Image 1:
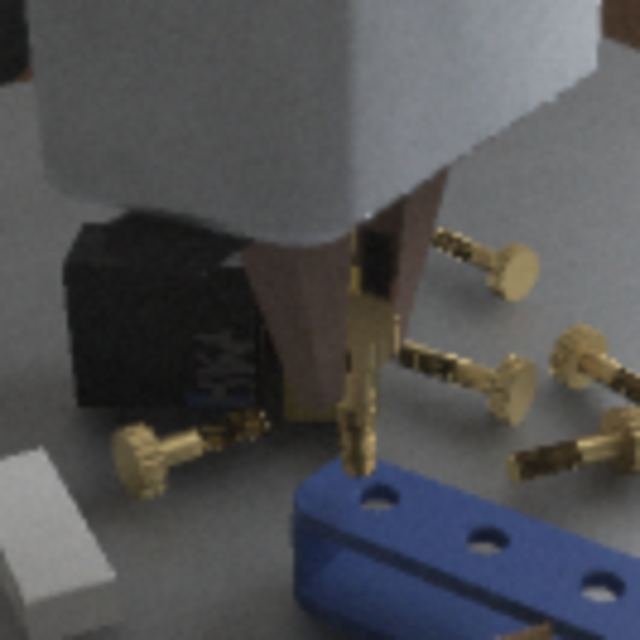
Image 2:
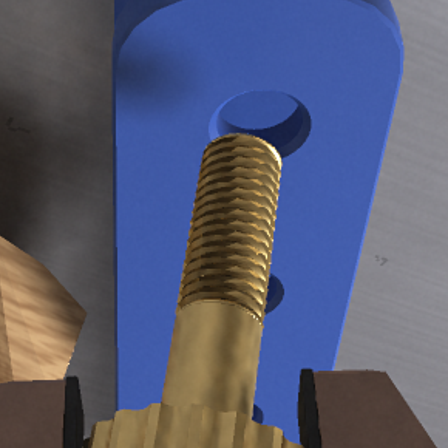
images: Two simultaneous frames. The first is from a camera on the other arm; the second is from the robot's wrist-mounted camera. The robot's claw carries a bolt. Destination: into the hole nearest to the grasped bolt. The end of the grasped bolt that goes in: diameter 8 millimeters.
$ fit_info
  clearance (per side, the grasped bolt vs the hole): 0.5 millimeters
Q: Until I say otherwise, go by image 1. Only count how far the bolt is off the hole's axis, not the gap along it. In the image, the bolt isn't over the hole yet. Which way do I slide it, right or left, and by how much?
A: Right, 4.3 mm

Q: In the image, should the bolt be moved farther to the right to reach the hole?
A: Yes

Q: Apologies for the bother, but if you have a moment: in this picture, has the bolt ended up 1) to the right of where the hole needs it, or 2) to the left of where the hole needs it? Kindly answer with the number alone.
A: 2

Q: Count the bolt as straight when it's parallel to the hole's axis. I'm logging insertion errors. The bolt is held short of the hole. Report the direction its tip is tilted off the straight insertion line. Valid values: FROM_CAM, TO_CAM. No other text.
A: FROM_CAM

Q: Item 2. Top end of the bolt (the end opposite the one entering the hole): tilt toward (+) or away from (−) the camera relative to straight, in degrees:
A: 8.9°

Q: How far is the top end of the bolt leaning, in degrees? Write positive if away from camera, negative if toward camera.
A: -8.9°

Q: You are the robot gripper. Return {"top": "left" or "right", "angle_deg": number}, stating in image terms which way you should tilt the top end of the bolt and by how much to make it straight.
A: {"top": "right", "angle_deg": 2.7}
